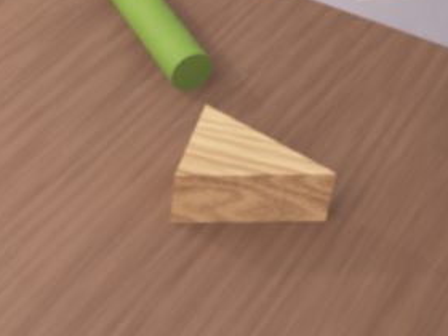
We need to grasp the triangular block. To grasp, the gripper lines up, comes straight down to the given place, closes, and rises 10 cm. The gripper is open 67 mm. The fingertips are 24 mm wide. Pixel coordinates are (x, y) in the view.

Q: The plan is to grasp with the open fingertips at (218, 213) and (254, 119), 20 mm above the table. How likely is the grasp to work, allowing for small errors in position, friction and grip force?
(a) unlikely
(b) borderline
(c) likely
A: c
